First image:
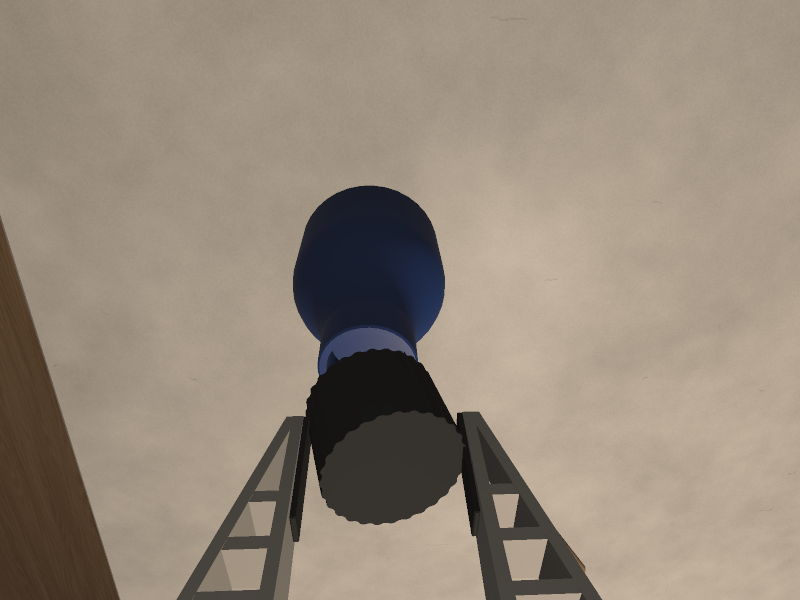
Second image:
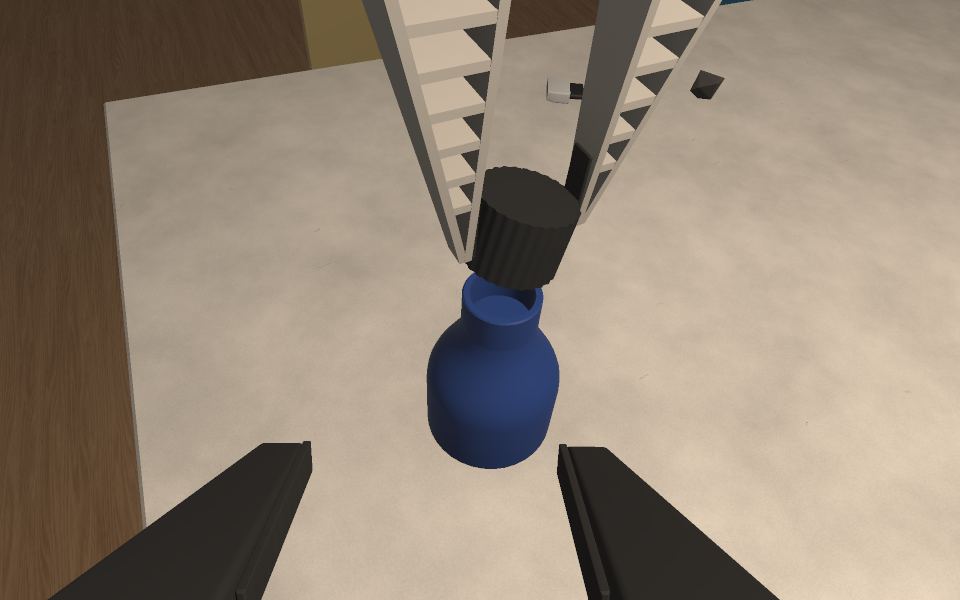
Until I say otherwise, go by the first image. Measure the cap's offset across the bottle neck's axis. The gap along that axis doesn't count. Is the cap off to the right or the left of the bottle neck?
It's off to the right.
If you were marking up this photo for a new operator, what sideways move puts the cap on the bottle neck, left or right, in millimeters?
Left, 1.0 mm
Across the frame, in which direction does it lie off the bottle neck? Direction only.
right
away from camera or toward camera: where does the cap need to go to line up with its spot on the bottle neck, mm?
away from camera, 1.2 mm
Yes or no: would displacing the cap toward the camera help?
No
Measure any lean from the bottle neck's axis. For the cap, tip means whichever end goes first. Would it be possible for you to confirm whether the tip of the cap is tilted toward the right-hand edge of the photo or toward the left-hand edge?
It is tilted toward the left-hand edge.
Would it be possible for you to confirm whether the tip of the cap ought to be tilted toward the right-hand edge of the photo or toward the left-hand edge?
It ought to be tilted toward the right-hand edge.
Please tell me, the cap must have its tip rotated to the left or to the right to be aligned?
To the right.
